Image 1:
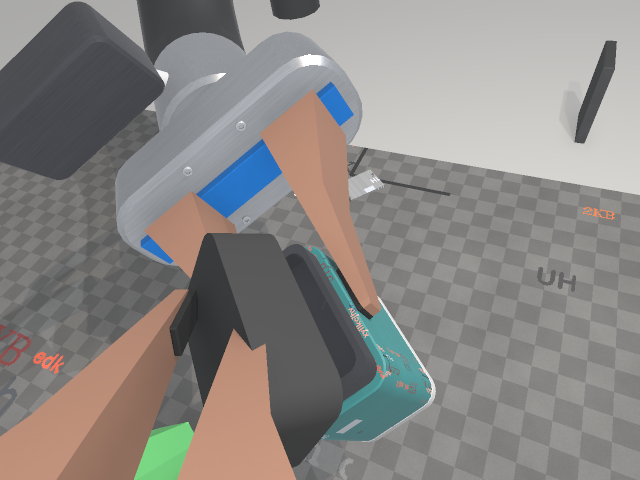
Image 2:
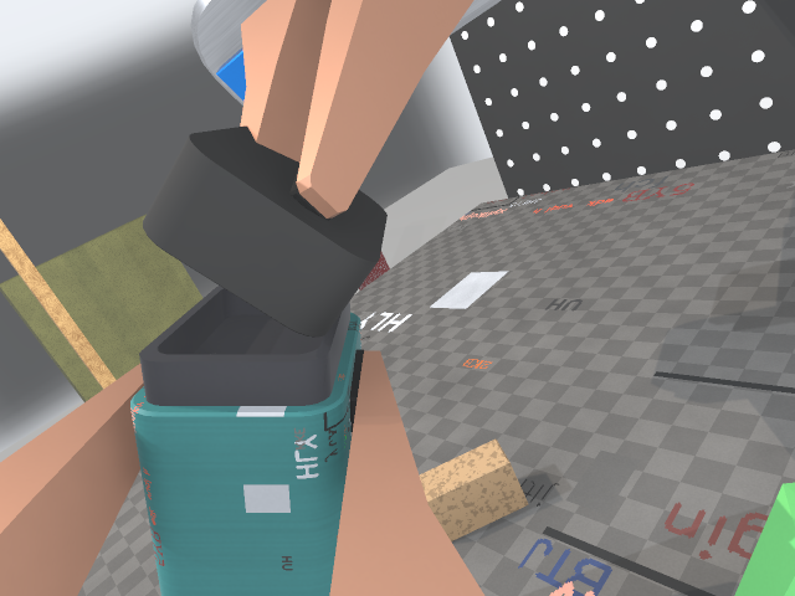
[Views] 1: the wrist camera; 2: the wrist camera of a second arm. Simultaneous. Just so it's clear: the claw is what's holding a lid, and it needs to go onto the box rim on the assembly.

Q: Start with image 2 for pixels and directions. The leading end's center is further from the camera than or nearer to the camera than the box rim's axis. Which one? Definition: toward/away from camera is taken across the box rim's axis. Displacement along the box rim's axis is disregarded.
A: Further
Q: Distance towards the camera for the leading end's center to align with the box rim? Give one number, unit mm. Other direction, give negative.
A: 9
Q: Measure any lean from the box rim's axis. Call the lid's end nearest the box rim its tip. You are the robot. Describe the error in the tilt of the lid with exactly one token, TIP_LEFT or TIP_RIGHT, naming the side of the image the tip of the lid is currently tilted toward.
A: TIP_LEFT
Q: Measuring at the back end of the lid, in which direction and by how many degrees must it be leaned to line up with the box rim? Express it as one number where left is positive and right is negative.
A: +32.8°
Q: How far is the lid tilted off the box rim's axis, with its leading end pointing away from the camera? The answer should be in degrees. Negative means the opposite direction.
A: 13.2
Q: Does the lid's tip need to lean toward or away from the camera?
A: It needs to lean toward the camera.
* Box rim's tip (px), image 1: [289, 327]
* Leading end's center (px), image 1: [279, 343]
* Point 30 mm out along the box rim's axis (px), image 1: [229, 302]
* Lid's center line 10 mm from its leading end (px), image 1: [246, 347]
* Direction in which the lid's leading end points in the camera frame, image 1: [0.84, 0.01, 0.54]
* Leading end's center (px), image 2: [266, 249]
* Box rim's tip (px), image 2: [263, 313]
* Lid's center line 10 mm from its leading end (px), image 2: [289, 214]
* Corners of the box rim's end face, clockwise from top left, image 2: [128, 361], [222, 282], [351, 282], [326, 361]
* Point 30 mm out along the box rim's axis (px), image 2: [252, 173]
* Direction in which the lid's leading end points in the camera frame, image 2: [-0.57, 0.77, 0.29]
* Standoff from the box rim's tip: 12 mm
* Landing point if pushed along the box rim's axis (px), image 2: [270, 301]
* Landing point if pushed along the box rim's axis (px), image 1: [301, 350]
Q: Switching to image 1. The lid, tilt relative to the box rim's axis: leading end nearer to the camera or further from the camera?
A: Nearer
